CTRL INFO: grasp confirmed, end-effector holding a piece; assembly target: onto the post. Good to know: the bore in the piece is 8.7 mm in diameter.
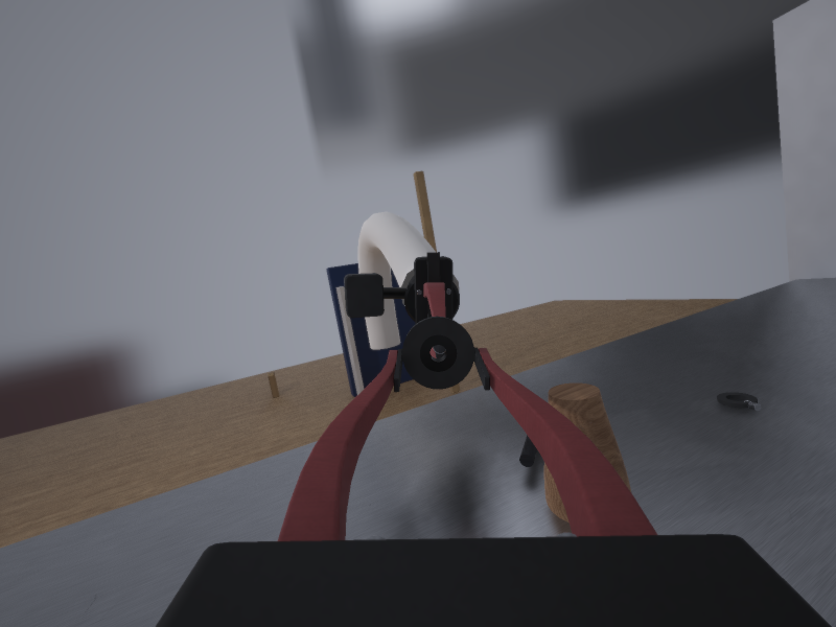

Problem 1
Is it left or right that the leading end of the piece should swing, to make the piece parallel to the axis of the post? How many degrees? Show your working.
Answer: Leading end at (437, 350)
10 mm back along its center line: (438, 353)
If it were straight, that would be at (438, 353)
The difference has a component of 0.0 px left
At about 1.95 px/mm, that's 0.0 / 1.95 = 0.0 mm
Its back end leans asin(0.0 / 10) = 0° that way
Answer: 0 degrees
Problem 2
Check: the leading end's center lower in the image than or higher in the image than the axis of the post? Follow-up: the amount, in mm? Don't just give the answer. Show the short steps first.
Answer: Leading end at (437, 350), post at (440, 346)
Gap along the axis ≈ 0.3 mm
Pushed straight on, it lands at (437, 350)
Its miss has a component of 3.9 px down in the image
Scale that way ≈ 1.84 px/mm
Offset = 3.9 / 1.84 = 2.1 mm
Answer: Lower, 2.1 mm
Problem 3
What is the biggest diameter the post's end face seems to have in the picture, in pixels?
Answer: 13 px
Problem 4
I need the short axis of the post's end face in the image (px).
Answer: 13 px
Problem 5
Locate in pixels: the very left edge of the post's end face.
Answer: (433, 346)
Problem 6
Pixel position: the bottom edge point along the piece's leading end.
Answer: (437, 384)
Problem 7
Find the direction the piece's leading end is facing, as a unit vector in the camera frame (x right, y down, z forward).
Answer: [0.01, -0.04, 1.00]
